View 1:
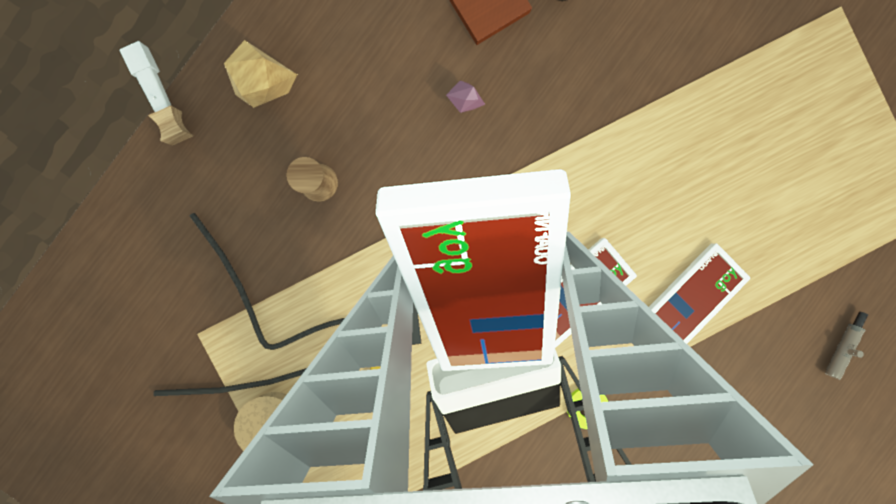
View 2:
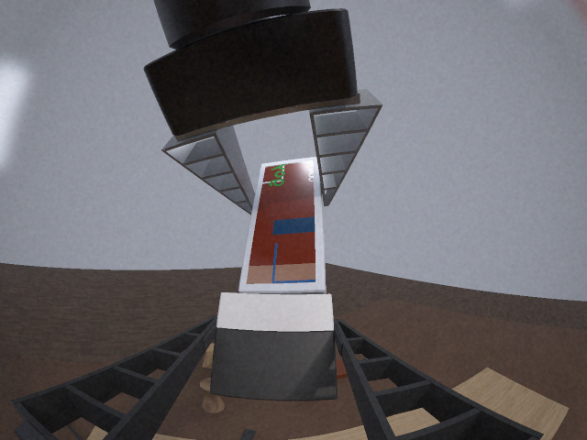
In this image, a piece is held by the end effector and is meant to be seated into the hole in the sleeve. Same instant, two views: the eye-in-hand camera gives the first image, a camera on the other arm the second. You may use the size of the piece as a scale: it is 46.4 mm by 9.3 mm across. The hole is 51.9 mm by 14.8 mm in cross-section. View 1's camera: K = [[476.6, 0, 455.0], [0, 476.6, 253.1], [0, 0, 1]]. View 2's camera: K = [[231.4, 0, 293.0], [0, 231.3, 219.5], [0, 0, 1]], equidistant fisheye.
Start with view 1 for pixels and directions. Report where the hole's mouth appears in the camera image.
(491,364)
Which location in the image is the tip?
(495,357)
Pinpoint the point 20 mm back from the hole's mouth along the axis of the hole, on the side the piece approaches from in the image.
(486,343)
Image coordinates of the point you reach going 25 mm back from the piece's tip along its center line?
(492,332)
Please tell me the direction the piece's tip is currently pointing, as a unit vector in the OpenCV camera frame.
[0.13, 0.56, 0.82]
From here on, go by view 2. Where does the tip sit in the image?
(281,295)
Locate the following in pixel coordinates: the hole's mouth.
(276,300)
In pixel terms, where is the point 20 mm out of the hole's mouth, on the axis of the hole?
(277,266)
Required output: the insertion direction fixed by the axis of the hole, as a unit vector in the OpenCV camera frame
[0.00, 0.77, -0.64]
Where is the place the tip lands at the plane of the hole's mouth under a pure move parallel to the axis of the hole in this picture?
(281,301)
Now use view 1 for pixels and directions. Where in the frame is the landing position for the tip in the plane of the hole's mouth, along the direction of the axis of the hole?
(496,360)
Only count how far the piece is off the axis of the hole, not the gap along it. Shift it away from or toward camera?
Toward
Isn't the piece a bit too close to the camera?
No
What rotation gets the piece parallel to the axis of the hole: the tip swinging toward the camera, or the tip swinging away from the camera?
toward
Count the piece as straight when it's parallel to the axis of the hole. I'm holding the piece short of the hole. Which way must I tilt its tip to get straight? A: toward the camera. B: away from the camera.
A
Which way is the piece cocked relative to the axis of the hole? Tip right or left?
left
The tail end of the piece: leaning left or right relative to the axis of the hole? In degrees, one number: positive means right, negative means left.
2
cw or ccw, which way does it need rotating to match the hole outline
ccw
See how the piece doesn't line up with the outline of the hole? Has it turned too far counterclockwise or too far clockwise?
clockwise
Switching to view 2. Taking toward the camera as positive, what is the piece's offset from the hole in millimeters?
-1 mm
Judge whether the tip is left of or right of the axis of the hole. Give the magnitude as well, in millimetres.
2 mm right
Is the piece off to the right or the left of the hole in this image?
The right
